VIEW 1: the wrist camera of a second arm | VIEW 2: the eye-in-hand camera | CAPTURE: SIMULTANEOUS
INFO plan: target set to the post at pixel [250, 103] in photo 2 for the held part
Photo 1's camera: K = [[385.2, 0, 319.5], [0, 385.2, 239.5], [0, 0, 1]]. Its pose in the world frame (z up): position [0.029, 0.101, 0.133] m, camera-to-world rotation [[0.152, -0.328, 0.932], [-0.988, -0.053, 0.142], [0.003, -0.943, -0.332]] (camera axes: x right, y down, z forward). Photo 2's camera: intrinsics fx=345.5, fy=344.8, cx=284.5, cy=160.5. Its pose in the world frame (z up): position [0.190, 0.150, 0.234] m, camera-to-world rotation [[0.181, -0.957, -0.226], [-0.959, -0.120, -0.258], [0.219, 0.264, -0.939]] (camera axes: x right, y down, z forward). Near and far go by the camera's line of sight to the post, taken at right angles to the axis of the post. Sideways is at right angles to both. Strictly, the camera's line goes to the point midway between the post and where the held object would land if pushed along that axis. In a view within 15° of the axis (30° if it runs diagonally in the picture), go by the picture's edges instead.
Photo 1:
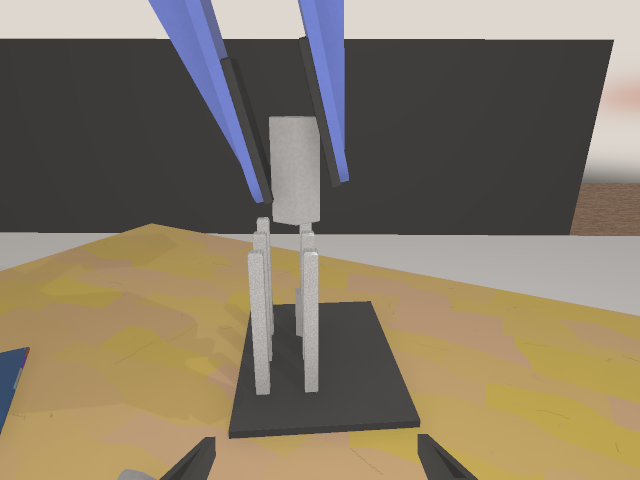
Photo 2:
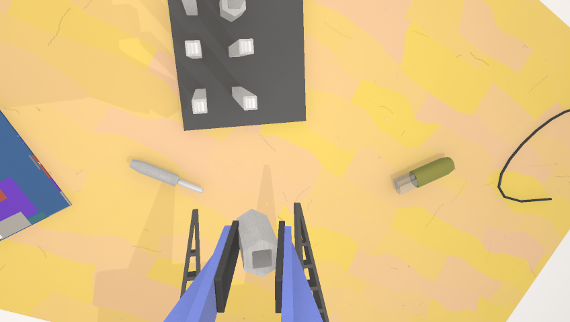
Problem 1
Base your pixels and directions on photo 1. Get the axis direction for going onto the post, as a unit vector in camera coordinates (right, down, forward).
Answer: [0.00, 0.94, 0.33]
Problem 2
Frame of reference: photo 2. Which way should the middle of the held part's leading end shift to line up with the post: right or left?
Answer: Right
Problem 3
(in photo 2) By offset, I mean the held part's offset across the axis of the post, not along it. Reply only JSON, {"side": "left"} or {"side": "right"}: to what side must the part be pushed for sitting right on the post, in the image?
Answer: {"side": "right"}
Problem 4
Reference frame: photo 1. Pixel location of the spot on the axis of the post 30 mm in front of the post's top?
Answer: (310, 178)
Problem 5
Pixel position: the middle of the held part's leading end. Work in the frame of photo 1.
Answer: (296, 218)
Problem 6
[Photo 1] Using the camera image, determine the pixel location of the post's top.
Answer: (310, 250)
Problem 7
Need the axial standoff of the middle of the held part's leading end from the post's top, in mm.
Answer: 28
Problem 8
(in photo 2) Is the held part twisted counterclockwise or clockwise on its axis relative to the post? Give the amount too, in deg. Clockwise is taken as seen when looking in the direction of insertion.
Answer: 2° clockwise
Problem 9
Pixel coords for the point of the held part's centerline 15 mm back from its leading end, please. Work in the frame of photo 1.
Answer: (295, 163)
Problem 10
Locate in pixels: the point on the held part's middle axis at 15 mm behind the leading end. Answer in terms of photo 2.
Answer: (257, 242)
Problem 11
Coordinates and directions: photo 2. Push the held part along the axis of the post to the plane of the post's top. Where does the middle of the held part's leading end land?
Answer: (244, 200)
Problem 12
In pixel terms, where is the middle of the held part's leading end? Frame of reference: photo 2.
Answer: (252, 224)
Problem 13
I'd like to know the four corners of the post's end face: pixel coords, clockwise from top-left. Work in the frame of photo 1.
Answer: (303, 248), (316, 247), (317, 252), (304, 252)
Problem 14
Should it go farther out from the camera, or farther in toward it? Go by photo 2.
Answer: Farther in toward the camera, 42 mm.
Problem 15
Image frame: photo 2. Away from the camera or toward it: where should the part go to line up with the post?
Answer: Toward it
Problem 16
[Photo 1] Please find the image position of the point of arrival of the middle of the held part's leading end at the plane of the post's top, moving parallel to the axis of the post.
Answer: (298, 305)
